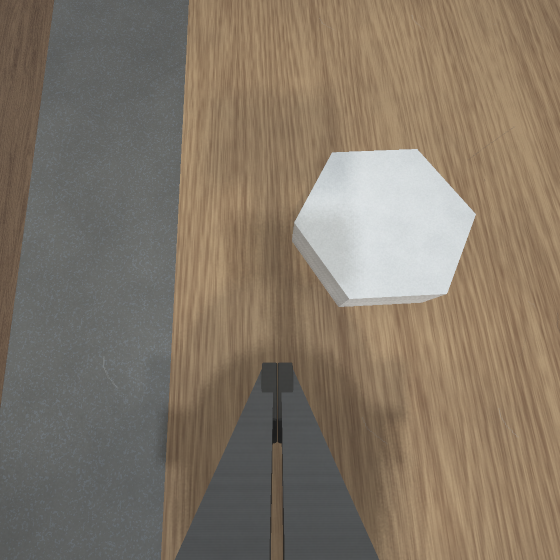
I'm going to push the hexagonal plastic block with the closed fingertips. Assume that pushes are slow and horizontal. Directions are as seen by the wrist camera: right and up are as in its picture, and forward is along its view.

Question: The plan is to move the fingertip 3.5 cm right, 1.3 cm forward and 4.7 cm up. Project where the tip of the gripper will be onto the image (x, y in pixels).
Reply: [349, 266]

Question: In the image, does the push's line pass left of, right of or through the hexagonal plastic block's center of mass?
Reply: Through it

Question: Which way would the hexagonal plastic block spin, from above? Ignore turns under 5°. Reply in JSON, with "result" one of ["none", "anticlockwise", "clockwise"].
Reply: {"result": "none"}

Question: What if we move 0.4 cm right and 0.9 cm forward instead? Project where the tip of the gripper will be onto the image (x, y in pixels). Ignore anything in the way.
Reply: [286, 366]
